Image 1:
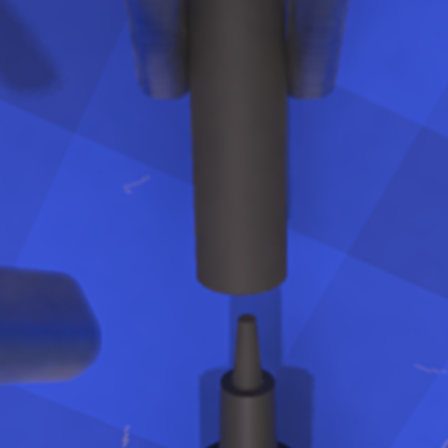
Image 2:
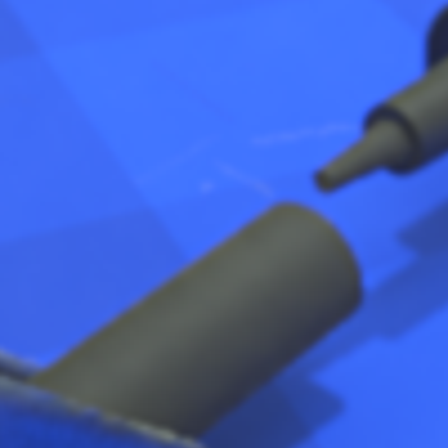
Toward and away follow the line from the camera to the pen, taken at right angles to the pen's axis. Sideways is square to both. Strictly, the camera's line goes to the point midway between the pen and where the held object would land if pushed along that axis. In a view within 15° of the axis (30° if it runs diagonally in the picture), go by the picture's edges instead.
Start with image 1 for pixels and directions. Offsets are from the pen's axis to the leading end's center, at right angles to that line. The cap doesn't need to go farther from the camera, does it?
No, it doesn't.
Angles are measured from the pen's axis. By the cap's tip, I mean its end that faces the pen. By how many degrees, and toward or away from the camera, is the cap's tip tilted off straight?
4 degrees, toward the camera.
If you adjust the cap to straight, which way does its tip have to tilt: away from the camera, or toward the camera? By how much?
Away from the camera, 4 degrees
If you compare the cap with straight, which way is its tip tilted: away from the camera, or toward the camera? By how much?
Toward the camera, 4 degrees
